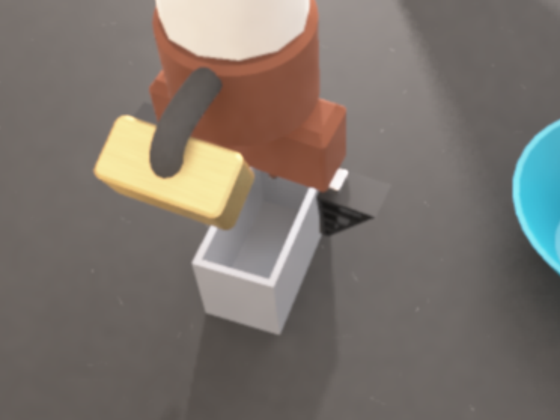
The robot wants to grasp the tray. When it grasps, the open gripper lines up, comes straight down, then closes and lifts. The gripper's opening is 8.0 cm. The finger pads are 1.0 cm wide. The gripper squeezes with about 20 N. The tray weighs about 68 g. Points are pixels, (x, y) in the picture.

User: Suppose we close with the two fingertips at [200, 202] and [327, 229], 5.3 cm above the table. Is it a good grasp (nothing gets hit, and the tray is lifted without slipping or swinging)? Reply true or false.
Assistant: true
